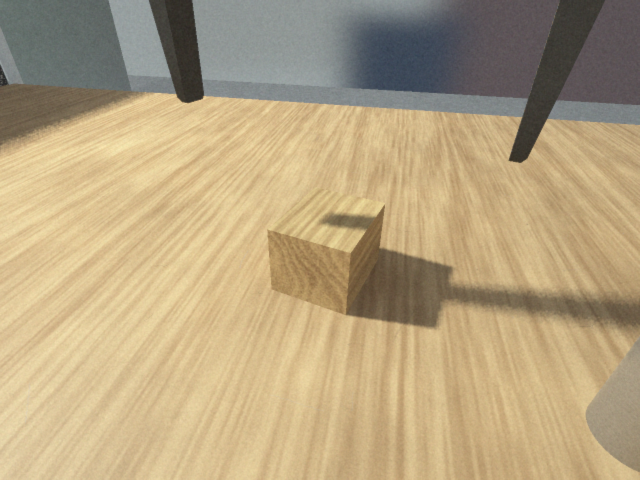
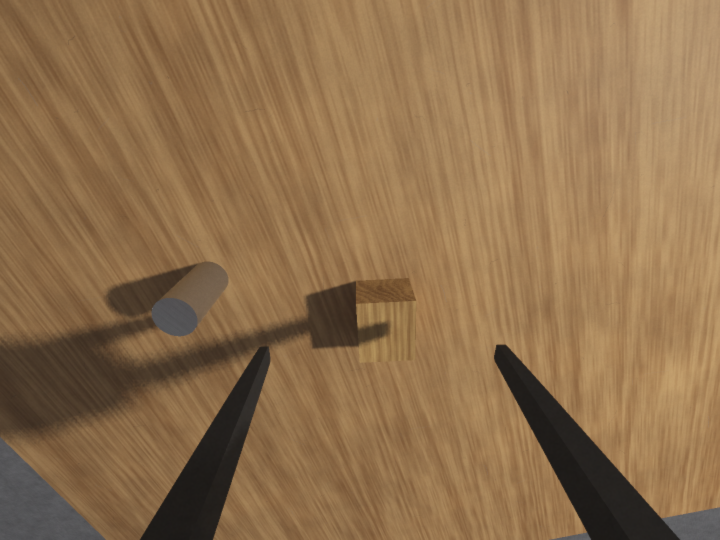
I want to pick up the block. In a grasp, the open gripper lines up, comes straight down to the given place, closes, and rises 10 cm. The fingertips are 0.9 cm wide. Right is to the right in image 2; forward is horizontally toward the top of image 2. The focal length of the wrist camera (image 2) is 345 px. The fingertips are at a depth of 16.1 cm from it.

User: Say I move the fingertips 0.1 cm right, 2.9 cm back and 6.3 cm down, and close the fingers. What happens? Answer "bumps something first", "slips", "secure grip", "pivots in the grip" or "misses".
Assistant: secure grip
